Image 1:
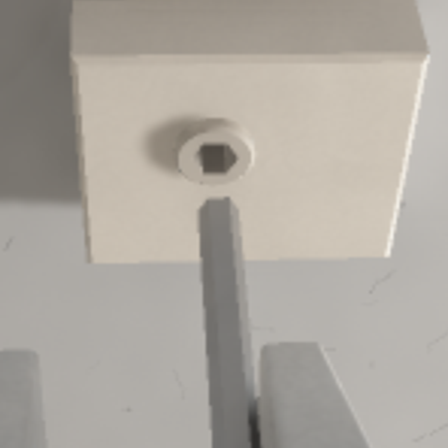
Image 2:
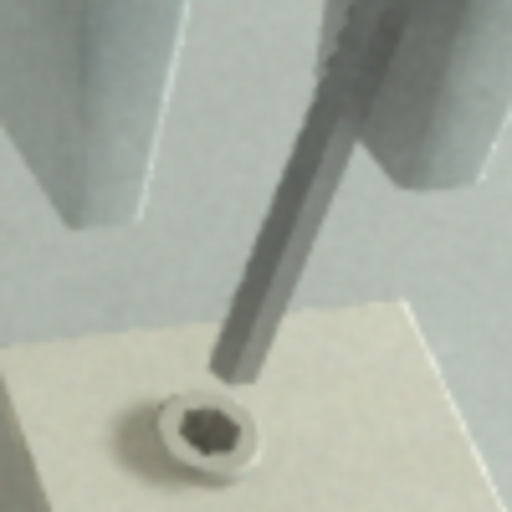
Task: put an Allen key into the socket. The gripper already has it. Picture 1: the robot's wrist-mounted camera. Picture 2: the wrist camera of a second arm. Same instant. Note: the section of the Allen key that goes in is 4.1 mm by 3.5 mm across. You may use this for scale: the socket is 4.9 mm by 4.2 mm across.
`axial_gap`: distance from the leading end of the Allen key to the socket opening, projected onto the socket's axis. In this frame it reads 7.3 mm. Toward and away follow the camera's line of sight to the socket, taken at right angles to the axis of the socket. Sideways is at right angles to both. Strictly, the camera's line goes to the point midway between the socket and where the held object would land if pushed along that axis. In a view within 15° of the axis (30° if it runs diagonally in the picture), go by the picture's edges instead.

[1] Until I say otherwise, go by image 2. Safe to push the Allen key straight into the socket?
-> Yes. It's lined up and straight, so slide it straight in.
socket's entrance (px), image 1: [214, 159]
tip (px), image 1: [218, 208]
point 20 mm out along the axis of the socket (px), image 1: [226, 309]
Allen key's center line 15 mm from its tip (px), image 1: [227, 326]
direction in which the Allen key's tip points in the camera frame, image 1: [-0.07, -0.75, 0.66]
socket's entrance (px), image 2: [209, 430]
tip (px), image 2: [233, 368]
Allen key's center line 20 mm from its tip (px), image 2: [308, 182]
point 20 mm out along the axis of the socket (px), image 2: [282, 256]
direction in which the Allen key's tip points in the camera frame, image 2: [-0.06, 0.60, 0.80]
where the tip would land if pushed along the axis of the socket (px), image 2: [207, 428]
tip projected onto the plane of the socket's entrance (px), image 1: [214, 157]

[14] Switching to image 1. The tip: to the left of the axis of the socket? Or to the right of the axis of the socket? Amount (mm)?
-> 0 mm
